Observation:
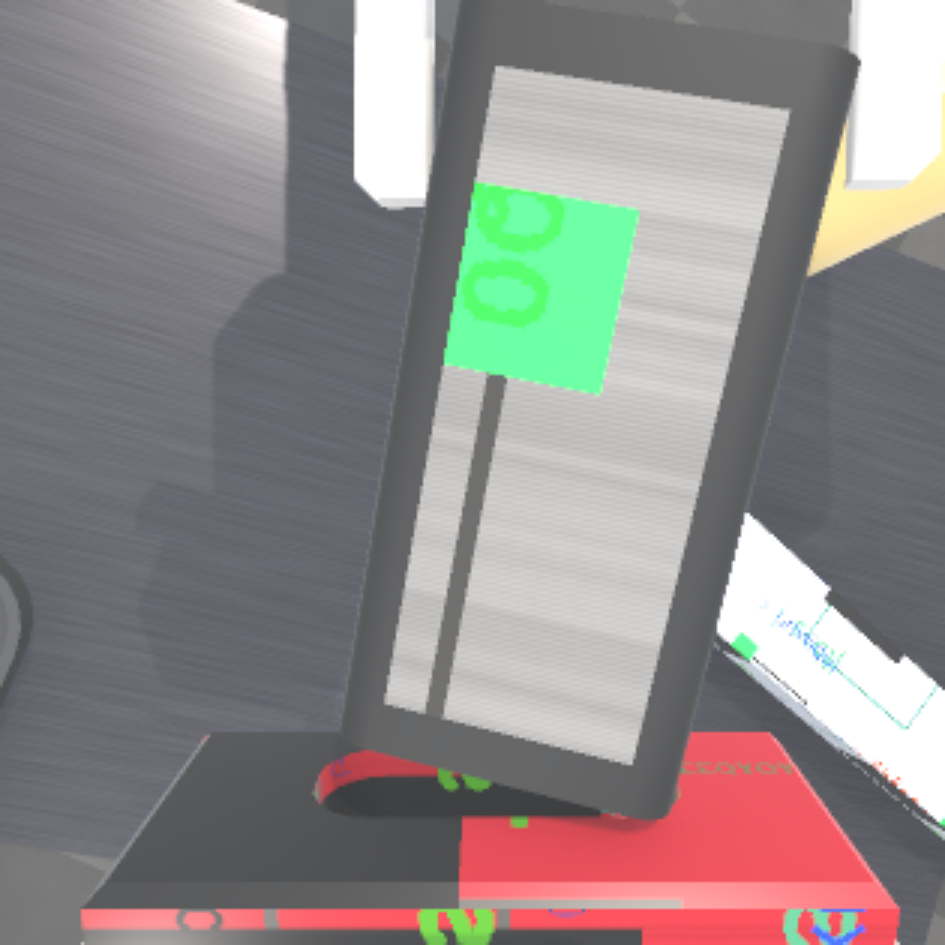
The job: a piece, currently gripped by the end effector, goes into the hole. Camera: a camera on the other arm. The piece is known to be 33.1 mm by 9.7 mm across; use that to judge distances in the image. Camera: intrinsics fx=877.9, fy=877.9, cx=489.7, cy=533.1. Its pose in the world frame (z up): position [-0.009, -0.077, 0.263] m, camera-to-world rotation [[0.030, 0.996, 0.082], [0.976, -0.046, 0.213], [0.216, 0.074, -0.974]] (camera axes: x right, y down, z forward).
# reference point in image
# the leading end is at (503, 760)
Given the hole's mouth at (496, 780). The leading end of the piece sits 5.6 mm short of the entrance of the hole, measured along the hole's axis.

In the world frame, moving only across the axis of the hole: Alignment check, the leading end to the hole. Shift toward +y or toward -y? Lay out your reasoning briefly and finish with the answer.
Move to the right ≈ -0.7 mm, along [0.03, 0.97, 0.23]
Move further from the camera ≈ 6.4 mm, along [-0.13, 0.23, -0.96]
y: -0.7 × 0.97 + 6.4 × 0.23 = 0.8 mm
Answer: +y

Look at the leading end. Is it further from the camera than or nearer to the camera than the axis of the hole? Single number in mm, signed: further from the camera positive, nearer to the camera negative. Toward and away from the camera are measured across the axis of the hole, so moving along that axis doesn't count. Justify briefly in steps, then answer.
Leading end at (503, 760), hole at (496, 780)
Gap along the axis ≈ 5.6 mm
Pushed straight in, it lands at (503, 812)
Its miss has a component of 31.2 px nearer to the camera
Scale that way ≈ 4.88 px/mm
Offset = 31.2 / 4.88 = 6.4 mm
Answer: -6.4

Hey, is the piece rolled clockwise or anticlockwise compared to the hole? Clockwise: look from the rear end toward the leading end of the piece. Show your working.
Across its leading end, its midline runs from (343, 720) to (670, 803)
Matched to the hole, that would run from (337, 731) to (667, 789)
So it's rolled about 10° clockwise
Answer: clockwise

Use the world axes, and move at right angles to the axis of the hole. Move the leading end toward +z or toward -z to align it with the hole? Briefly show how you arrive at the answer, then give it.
Move to the right ≈ -0.7 mm, along [0.03, 0.97, 0.23]
Move further from the camera ≈ 6.4 mm, along [-0.13, 0.23, -0.96]
z: -0.7 × 0.23 + 6.4 × -0.96 = -6.3 mm
Answer: -z

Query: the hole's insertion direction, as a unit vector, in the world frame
[0.99, 0.00, -0.14]

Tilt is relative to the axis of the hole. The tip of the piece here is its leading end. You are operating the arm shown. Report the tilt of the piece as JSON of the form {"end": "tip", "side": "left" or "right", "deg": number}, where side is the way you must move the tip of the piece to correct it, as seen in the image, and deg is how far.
{"end": "tip", "side": "right", "deg": 11}

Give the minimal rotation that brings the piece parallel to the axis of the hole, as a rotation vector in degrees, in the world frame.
[1, -2, 10]

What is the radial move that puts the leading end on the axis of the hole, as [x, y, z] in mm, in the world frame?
[-0.9, 0.8, -6.3]

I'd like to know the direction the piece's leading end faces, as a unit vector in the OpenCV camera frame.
[-0.19, 0.96, 0.21]

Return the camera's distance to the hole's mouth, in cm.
9.8 cm

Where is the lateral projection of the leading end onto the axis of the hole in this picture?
(496, 732)

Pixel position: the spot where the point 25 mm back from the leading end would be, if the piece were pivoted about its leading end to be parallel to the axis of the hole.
(504, 511)

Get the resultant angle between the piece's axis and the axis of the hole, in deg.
11
